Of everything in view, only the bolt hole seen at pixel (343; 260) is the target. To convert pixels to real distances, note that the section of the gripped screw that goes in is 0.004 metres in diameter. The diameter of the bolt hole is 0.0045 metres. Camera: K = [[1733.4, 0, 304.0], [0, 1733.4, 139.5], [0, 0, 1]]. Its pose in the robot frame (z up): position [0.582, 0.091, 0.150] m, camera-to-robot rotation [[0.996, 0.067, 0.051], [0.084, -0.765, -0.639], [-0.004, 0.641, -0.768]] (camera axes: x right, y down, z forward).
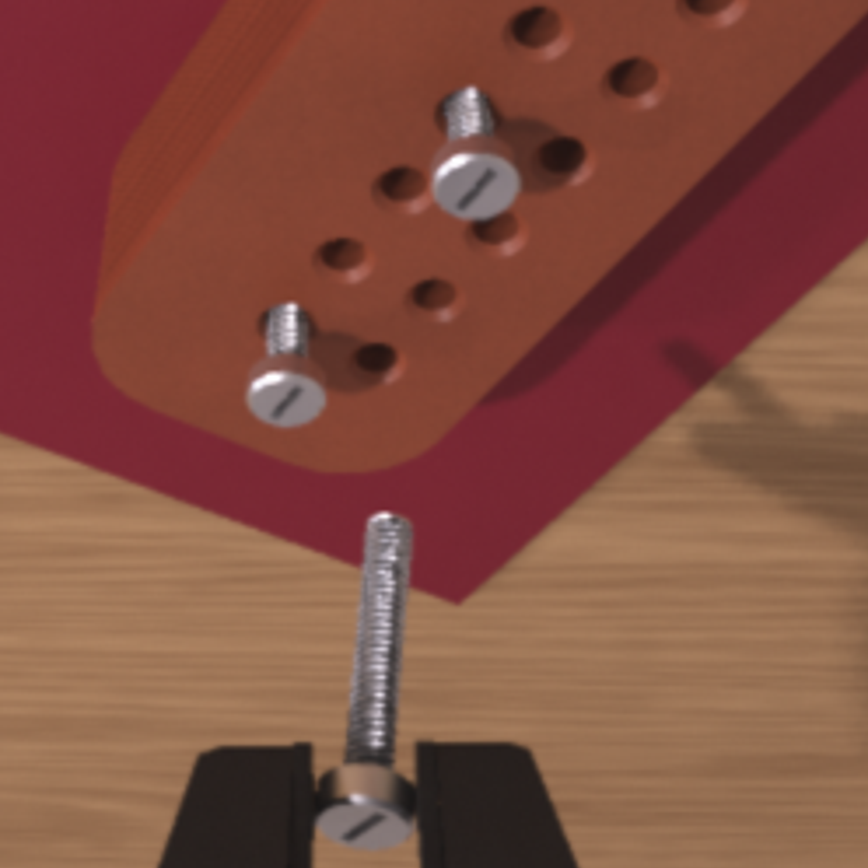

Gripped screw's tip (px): [389, 526]
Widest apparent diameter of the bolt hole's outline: 46 px
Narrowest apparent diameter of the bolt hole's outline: 33 px
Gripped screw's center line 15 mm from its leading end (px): [376, 681]
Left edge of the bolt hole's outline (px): [320, 261]
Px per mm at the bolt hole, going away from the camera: 7.4
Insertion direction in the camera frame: [0.00, -0.64, 0.77]
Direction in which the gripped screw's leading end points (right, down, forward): [0.11, -0.66, 0.75]
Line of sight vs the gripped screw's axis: 54°
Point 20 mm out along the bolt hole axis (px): [346, 417]
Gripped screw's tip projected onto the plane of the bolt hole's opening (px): [379, 286]

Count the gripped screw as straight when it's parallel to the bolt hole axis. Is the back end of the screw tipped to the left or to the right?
left

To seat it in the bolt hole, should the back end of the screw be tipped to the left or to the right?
right

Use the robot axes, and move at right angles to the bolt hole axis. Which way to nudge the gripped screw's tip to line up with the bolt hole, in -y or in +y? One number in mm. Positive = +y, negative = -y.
+3.2

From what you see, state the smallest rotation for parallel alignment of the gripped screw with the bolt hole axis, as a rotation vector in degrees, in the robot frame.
[-2, 6, 0]

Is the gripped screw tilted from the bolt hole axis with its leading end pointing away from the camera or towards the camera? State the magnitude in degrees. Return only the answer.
1° towards

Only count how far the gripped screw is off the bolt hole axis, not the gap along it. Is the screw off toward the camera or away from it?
away

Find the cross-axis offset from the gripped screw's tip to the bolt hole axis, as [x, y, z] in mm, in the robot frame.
[-3.9, 3.2, 0.0]

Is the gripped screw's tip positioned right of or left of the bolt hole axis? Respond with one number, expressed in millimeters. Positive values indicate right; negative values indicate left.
+3.5
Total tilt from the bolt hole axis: 6°
